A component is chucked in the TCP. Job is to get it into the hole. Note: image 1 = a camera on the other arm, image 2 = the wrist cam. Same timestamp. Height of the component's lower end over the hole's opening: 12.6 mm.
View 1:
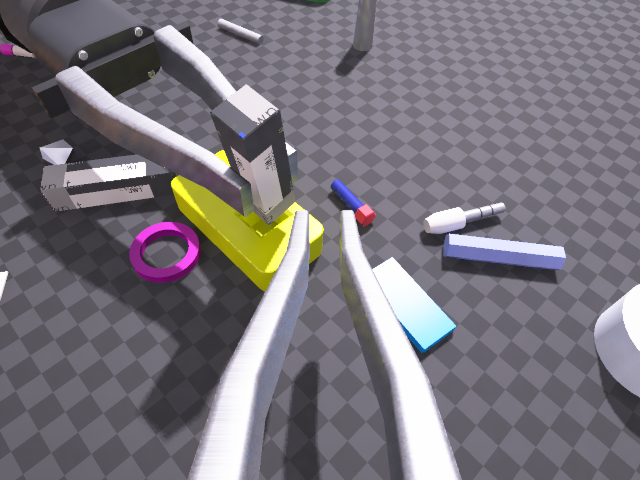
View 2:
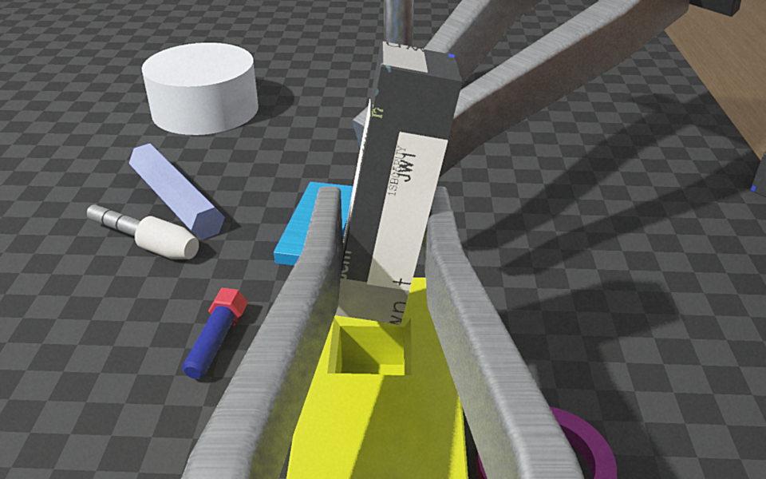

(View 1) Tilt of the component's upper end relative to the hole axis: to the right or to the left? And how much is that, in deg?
5.3° left

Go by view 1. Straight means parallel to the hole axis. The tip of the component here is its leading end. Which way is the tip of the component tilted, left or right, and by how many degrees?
Right, 5.3 degrees

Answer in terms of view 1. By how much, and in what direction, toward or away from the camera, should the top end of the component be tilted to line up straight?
10.7° away from the camera

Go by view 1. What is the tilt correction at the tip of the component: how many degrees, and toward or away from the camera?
10.7° toward the camera

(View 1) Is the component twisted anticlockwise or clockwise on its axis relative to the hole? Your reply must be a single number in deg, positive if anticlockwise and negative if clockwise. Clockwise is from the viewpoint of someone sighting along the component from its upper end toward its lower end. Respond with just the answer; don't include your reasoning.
1.6

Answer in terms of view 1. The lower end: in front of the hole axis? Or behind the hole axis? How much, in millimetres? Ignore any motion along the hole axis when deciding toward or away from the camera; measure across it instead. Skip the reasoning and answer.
3.4 mm in front

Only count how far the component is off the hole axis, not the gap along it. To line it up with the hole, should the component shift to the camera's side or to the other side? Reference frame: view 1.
the other side
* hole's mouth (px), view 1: [263, 213]
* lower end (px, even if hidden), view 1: [269, 203]
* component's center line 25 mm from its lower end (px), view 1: [262, 177]
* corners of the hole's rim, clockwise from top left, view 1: [238, 213], [265, 194], [289, 214], [261, 234]
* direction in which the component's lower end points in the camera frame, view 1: [0.02, 0.40, 0.91]
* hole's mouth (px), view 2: [370, 344]
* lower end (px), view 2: [367, 300]
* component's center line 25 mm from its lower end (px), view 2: [383, 227]
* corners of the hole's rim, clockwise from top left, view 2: [339, 320], [404, 322], [404, 370], [334, 368]
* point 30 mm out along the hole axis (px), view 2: [369, 264]
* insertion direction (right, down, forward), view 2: [0.00, 0.80, 0.60]
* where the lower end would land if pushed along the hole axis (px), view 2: [367, 332]
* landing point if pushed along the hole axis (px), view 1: [271, 218]
